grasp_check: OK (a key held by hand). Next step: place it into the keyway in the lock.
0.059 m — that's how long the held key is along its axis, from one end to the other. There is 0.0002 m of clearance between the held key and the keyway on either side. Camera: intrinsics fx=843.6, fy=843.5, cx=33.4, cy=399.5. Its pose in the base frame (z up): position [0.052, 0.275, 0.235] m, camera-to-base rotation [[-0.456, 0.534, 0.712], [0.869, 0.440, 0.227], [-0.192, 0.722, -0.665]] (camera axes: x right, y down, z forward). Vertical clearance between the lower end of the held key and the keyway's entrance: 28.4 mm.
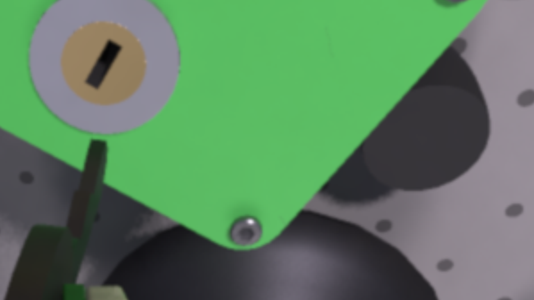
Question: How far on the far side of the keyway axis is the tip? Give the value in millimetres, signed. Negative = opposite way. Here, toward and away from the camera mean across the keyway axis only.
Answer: -1.6
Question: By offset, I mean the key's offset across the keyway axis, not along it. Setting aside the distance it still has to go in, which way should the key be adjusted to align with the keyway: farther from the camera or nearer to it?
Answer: Farther
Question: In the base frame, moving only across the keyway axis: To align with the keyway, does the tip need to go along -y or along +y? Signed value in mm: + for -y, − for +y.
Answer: 2.6
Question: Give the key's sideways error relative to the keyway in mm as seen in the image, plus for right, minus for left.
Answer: +3.2 mm
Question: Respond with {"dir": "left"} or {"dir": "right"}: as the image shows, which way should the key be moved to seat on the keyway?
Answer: {"dir": "left"}
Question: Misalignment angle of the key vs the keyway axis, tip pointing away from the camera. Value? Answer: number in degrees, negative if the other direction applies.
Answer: 3
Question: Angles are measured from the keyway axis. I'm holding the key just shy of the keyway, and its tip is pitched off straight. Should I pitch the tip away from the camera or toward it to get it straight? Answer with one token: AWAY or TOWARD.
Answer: TOWARD
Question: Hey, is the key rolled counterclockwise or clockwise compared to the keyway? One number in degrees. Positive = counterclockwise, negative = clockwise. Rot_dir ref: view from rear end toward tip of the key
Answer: 25
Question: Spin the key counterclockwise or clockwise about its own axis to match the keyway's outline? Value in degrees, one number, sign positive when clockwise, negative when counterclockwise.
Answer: 25
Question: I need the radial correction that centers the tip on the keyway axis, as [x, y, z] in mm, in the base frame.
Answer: [2.4, -2.6, 0.0]
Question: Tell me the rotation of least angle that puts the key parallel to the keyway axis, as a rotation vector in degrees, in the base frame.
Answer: [-2, 3, 0]
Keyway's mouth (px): (103, 64)
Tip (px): (99, 155)
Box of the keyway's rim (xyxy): [84, 38, 122, 89]
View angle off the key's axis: 28°
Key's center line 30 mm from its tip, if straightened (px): (62, 294)
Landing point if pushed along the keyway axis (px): (124, 61)
